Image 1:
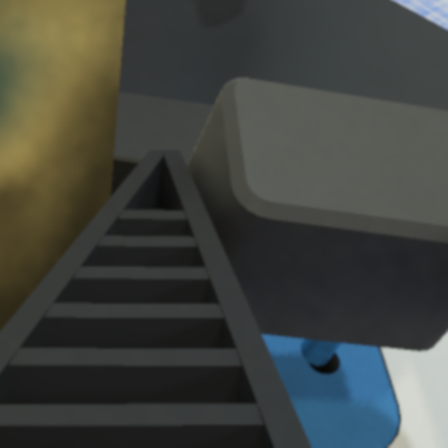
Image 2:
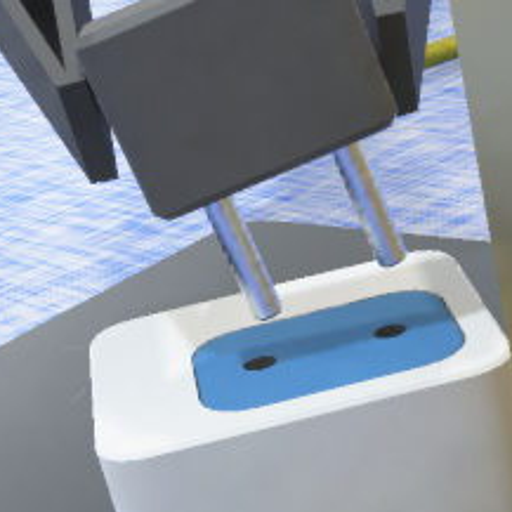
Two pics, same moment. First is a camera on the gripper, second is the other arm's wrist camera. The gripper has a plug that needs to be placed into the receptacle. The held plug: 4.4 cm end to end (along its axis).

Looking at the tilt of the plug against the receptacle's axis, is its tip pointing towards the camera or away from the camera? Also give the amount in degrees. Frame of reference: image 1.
2 deg away

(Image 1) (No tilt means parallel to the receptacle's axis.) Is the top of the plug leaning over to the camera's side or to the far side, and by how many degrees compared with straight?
To the camera's side, 2 degrees.

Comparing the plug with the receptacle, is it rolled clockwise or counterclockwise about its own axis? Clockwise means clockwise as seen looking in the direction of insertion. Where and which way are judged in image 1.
Clockwise

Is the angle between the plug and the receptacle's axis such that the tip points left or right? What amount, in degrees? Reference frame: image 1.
12 deg left

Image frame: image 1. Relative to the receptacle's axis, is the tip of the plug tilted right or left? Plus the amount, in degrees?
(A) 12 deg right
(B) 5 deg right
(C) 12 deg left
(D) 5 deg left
C

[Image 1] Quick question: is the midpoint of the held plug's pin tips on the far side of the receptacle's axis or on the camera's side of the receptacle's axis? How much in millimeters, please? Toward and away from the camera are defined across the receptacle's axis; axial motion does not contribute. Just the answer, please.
3.1 mm to the camera's side

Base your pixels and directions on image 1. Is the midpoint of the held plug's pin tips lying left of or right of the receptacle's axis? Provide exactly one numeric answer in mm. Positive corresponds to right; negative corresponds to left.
-2.0

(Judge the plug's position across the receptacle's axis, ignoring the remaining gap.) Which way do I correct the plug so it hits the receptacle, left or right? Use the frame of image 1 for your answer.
right
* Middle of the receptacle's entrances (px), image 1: [261, 362]
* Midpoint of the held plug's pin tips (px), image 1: [251, 346]
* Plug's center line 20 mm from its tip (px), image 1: [301, 268]
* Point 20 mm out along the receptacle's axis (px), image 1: [282, 276]
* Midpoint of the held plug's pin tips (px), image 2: [332, 289]
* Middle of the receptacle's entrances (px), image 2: [325, 347]
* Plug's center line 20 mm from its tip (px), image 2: [273, 154]
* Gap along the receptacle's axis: 7.3 mm
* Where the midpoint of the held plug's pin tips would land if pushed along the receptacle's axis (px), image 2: [343, 337]
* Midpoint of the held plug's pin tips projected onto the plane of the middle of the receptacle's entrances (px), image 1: [244, 375]
